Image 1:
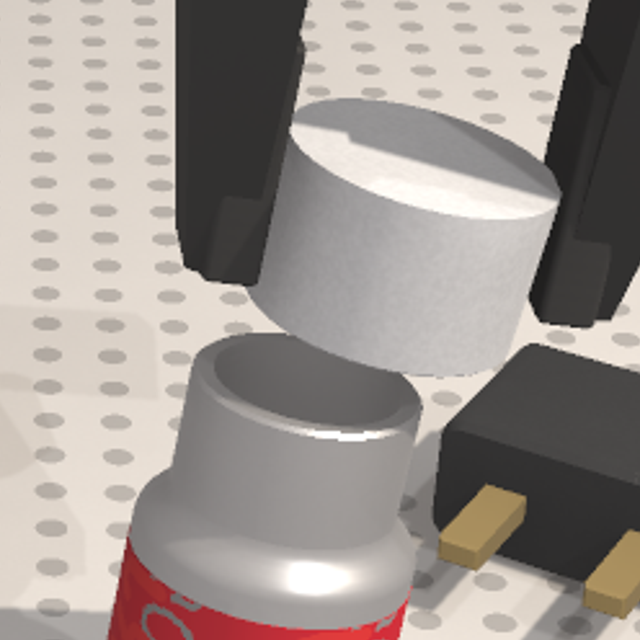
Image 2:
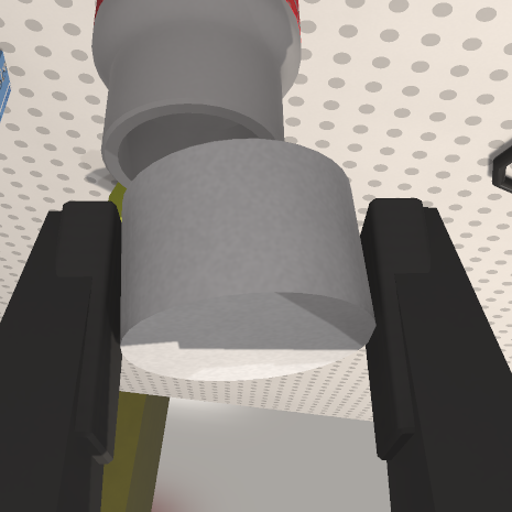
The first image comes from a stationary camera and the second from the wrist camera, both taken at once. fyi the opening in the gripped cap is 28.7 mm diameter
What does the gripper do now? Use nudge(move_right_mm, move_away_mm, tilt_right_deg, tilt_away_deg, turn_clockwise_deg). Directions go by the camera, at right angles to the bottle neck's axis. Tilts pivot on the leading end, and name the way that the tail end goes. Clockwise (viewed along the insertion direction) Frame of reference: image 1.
nudge(-5.9, -3.4, -4, 1, 0)

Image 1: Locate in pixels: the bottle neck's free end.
(307, 381)

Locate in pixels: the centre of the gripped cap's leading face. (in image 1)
(375, 312)

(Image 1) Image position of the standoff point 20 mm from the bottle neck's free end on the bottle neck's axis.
(341, 227)

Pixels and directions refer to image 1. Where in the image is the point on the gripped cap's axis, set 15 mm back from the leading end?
(411, 198)

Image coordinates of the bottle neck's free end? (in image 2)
(193, 161)

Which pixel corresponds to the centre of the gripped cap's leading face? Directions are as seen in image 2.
(237, 205)

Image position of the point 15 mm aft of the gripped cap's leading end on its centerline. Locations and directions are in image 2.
(245, 304)

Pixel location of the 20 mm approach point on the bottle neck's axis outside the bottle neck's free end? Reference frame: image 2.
(189, 282)

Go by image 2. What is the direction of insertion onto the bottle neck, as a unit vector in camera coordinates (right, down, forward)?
[-0.01, -0.86, 0.51]

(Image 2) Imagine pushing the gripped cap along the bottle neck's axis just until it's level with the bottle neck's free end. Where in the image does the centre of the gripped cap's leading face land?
(237, 153)

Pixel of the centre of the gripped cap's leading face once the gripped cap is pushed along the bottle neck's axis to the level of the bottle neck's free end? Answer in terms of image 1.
(360, 380)

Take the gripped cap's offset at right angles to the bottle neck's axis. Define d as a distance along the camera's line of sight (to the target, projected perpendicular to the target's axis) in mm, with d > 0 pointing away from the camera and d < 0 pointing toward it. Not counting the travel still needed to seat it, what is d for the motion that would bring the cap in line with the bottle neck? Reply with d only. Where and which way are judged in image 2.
2

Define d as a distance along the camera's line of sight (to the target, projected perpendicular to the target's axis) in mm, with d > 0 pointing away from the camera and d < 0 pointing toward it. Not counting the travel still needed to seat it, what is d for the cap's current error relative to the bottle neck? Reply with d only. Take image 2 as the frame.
-2
